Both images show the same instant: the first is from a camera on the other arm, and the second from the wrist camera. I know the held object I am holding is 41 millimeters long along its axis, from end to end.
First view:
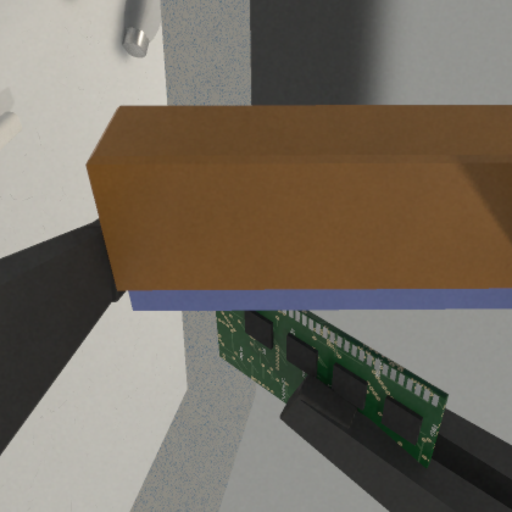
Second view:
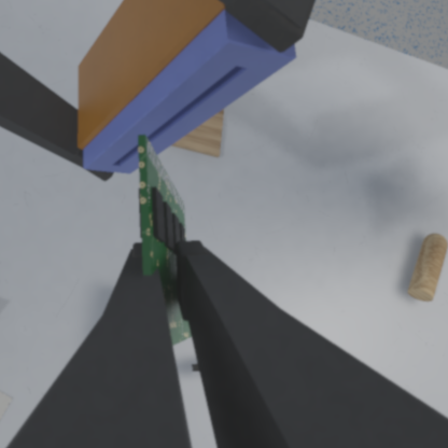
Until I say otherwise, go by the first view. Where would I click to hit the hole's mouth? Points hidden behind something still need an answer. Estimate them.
[328, 281]
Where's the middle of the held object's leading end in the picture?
[316, 317]
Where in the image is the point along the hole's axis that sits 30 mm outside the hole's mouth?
[325, 367]
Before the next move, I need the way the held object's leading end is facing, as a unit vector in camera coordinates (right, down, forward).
[0.03, -0.83, -0.55]
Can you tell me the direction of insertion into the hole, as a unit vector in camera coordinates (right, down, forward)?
[0.00, -0.84, -0.54]
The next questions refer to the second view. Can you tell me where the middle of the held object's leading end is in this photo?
[166, 176]
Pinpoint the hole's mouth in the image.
[165, 127]
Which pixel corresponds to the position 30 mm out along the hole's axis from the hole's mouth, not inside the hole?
[171, 239]
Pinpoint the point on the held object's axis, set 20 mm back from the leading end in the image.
[170, 253]
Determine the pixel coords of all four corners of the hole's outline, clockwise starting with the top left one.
[111, 165], [236, 66], [247, 68], [120, 166]
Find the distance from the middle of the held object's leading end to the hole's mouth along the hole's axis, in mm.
13 mm
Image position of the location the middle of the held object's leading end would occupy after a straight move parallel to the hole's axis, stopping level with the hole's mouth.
[164, 131]
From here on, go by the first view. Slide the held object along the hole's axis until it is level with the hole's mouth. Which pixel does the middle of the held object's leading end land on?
[316, 278]
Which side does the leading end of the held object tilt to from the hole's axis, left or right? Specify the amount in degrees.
Right, 1 degree
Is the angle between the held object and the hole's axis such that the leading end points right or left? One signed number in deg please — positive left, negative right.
-1
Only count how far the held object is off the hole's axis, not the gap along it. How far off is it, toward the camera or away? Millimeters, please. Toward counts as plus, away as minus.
-1 mm
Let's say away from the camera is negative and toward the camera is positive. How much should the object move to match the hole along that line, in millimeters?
+1 mm
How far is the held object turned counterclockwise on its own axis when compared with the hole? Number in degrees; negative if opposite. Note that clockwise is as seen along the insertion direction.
37
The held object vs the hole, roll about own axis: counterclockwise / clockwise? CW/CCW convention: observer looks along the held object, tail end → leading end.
Counterclockwise
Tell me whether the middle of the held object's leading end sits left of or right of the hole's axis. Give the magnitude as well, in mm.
Left, 3 mm
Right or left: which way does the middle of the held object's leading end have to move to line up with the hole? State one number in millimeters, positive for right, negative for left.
3
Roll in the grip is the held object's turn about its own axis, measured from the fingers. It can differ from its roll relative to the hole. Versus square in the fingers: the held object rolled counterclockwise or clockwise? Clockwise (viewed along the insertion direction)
Counterclockwise
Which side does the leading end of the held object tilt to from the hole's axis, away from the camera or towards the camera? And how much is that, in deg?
Towards, 1 degree
